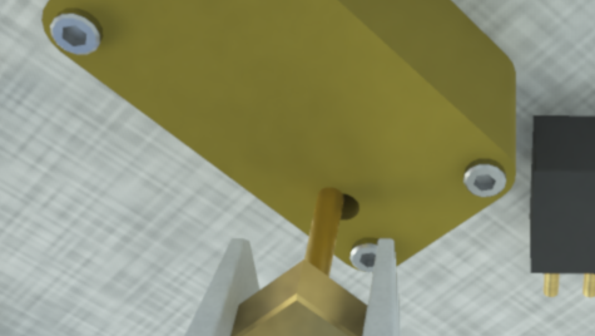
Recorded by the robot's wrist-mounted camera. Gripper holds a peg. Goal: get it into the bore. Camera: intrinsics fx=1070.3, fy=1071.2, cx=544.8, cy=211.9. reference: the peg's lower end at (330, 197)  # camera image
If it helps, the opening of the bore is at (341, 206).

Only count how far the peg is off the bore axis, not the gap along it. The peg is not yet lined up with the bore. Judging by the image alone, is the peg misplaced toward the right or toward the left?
Toward the left
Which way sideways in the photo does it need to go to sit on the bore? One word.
right
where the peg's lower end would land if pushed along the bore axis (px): (330, 196)
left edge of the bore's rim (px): (323, 203)
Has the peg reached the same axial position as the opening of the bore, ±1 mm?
yes
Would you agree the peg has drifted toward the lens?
Yes
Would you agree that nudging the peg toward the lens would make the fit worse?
Yes
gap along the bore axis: 0.2 mm
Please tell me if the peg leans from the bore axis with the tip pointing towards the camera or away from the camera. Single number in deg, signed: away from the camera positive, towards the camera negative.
0
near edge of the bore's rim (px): (344, 193)
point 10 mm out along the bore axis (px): (334, 247)
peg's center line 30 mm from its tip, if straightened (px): (304, 330)
